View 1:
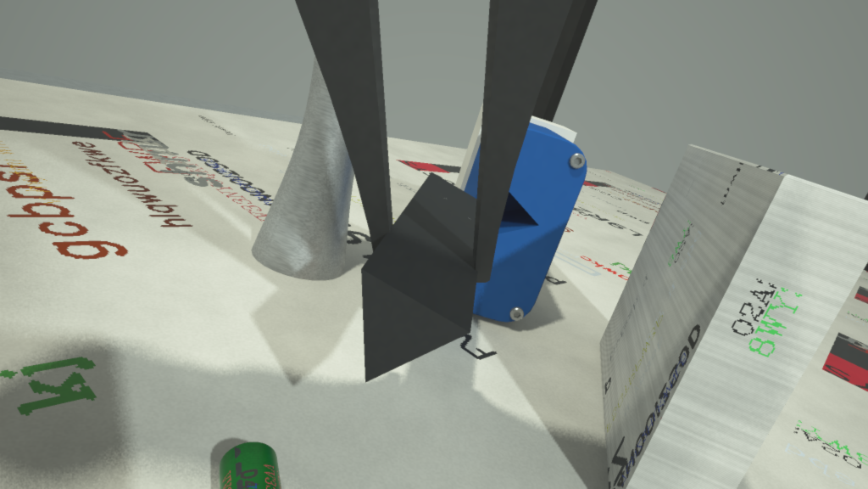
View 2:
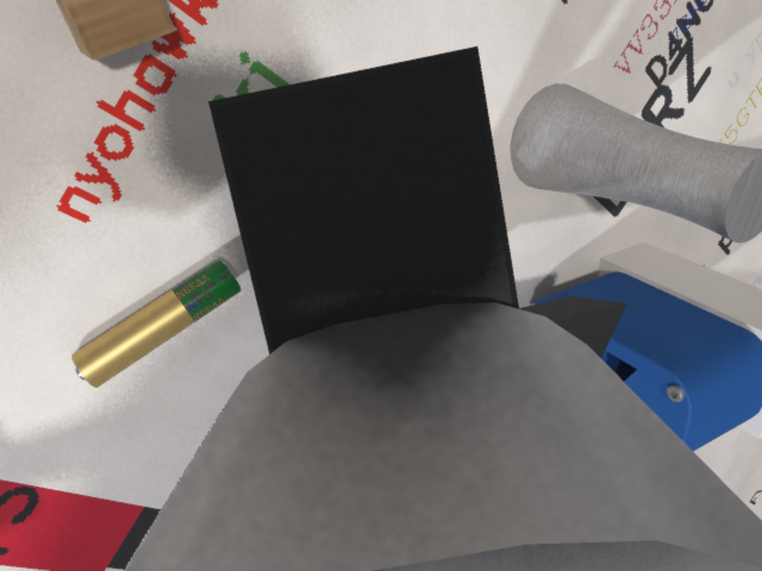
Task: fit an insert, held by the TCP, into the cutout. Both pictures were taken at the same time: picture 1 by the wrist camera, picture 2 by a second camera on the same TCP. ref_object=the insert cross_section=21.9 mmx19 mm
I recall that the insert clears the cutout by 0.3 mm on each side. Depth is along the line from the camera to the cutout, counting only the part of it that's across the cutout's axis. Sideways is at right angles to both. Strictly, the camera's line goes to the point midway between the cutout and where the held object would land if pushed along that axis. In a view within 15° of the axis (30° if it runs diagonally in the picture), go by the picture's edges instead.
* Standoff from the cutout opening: 5.5 mm
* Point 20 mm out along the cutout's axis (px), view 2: (562, 389)
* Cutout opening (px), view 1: (504, 214)
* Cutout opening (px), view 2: (606, 369)

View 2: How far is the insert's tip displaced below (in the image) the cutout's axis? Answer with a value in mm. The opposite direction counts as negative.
-15.6
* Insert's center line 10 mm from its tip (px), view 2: (577, 324)
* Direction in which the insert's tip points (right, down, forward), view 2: [0.86, -0.16, 0.48]

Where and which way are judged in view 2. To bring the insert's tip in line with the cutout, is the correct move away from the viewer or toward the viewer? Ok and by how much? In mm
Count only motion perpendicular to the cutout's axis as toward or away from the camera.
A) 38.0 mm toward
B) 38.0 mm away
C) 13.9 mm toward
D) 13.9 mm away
D

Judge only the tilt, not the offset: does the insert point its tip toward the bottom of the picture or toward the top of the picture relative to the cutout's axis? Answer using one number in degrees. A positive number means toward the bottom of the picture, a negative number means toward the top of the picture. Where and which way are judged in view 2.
+5

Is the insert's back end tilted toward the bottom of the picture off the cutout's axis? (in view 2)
No
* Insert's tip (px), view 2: (600, 318)

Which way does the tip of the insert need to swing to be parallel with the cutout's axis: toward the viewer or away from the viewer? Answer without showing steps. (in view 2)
Toward

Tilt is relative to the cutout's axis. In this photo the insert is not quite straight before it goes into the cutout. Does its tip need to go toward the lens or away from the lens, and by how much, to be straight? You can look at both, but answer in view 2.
Toward the lens, 4°
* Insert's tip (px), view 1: (449, 203)
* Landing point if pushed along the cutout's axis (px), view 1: (449, 199)
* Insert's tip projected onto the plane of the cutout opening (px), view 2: (612, 313)
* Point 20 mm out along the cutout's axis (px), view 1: (511, 230)
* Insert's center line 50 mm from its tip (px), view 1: (433, 243)

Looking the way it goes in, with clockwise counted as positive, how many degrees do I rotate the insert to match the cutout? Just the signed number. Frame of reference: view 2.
+18

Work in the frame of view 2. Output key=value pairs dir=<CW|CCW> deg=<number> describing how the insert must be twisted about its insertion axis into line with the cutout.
dir=CW deg=18
